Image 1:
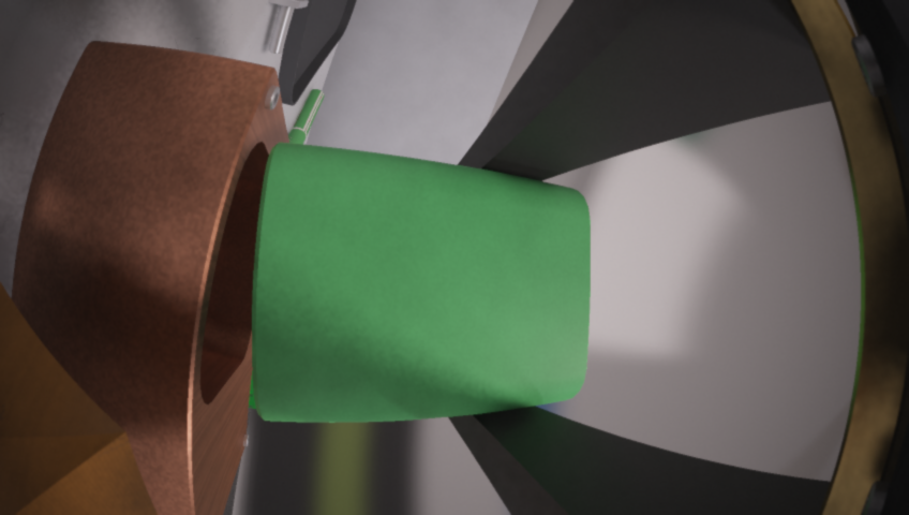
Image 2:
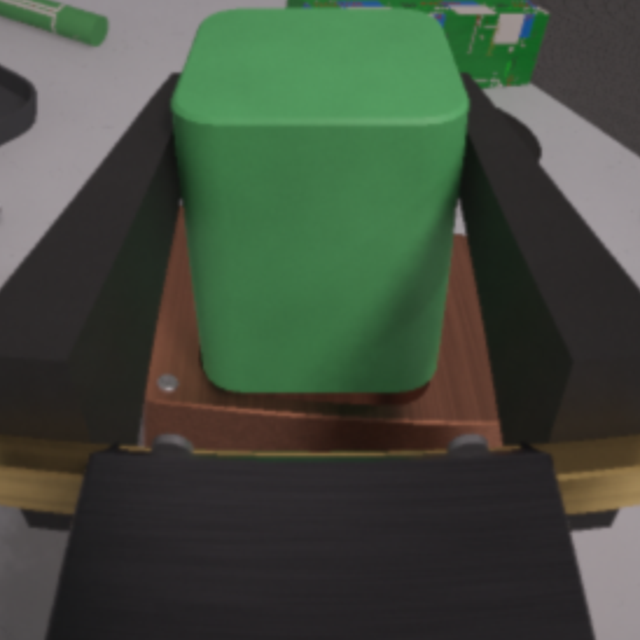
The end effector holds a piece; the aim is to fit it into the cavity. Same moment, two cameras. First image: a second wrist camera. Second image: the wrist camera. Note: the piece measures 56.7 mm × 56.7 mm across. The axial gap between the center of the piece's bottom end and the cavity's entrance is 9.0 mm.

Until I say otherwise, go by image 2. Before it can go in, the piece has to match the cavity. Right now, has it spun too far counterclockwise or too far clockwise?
clockwise
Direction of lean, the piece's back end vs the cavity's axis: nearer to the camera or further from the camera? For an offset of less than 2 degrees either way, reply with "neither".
neither
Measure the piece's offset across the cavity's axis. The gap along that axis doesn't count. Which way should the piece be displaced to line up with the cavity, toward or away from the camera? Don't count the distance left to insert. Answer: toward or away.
away
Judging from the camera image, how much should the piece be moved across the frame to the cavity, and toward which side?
1.4 mm toward the left
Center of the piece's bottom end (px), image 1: (272, 281)
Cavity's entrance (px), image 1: (245, 273)
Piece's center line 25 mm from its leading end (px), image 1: (368, 287)
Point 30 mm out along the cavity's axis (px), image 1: (349, 297)
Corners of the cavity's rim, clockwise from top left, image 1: (257, 125), (283, 189), (248, 354), (197, 421)
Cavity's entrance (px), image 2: (313, 317)
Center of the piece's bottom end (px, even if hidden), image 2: (319, 313)
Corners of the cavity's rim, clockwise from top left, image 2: (211, 238), (406, 258), (436, 407), (195, 390)
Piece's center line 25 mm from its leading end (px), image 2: (319, 238)
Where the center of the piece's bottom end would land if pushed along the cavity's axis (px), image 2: (314, 337)
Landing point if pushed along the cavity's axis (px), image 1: (239, 273)
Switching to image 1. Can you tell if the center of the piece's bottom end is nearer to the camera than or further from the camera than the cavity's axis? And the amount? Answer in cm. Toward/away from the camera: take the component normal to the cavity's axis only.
0.77 cm nearer
